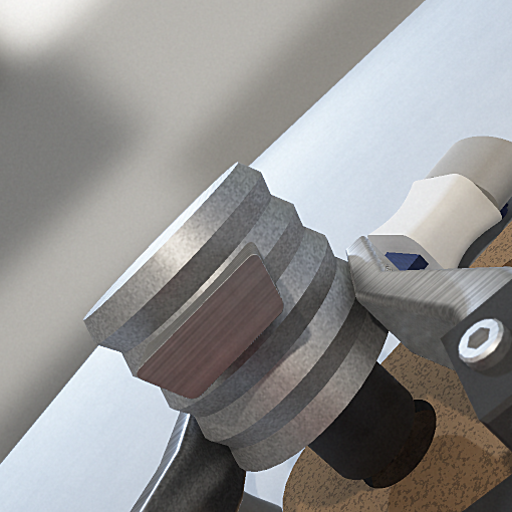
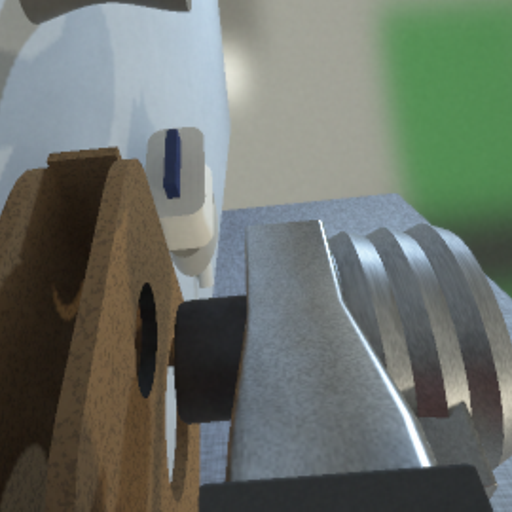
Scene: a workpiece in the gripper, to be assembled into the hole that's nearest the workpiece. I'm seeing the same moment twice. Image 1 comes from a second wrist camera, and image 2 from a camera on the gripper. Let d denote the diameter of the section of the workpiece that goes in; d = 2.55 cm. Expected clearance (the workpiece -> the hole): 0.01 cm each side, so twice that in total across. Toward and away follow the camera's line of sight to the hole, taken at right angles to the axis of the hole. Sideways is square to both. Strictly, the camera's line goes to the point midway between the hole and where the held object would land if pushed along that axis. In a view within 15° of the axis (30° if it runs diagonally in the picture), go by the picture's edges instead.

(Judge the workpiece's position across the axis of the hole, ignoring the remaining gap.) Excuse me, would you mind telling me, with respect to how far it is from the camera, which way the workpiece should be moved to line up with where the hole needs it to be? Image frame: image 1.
Farther from the camera
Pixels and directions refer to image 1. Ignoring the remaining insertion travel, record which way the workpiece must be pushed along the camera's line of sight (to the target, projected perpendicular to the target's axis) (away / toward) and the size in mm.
Away, 6.3 mm
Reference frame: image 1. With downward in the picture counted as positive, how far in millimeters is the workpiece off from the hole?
+2.0 mm
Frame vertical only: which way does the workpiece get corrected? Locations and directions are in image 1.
Toward the top
